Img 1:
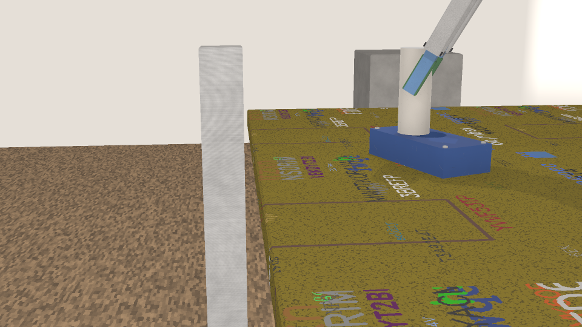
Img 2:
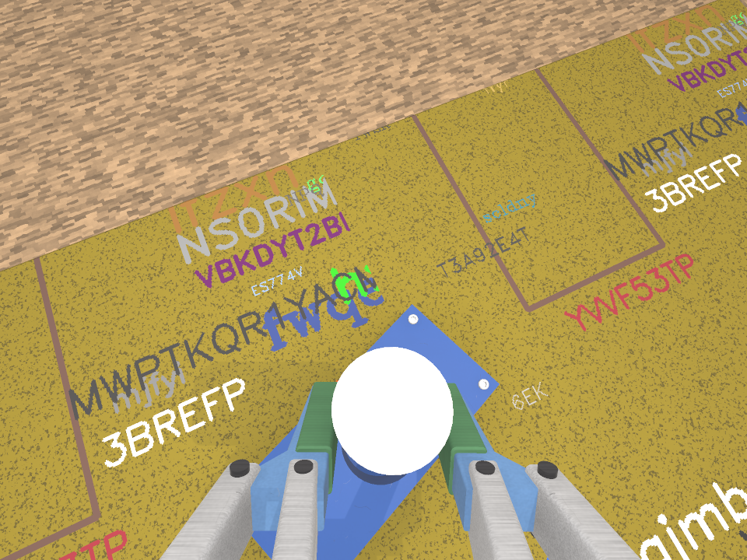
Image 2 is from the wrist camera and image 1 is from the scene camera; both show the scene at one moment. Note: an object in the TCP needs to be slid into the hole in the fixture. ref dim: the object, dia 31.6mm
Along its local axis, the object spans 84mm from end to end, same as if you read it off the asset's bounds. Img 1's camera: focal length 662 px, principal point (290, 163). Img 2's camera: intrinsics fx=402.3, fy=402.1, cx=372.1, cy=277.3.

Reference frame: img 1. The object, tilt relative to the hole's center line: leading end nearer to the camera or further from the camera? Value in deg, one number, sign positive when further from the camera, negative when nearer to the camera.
0
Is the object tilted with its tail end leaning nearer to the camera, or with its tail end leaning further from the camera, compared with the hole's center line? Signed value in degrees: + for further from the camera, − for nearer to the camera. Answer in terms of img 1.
0
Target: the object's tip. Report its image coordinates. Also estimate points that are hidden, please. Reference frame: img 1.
(413, 132)
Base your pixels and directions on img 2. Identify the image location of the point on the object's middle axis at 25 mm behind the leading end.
(382, 406)
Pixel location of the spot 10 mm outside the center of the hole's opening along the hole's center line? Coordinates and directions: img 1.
(429, 124)
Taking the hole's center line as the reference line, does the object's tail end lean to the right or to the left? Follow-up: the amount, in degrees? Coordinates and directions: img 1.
0°
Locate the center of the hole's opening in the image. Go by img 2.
(380, 441)
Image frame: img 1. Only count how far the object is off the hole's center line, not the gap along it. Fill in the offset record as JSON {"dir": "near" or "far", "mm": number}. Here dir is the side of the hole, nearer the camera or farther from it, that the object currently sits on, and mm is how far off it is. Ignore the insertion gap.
{"dir": "far", "mm": 2.2}
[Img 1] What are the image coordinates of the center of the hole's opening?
(428, 134)
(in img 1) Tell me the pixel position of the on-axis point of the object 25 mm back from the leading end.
(414, 107)
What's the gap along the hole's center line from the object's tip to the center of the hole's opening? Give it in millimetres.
1.3 mm
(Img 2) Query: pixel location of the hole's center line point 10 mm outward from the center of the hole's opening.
(381, 443)
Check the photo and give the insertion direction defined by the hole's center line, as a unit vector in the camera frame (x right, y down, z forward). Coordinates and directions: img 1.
[0.00, 0.97, 0.22]
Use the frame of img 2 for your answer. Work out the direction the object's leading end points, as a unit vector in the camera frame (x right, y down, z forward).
[-0.02, 0.30, 0.95]
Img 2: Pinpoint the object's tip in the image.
(380, 406)
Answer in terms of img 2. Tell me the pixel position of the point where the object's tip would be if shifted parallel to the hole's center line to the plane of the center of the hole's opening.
(380, 406)
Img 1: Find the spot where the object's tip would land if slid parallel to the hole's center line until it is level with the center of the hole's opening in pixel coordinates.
(413, 133)
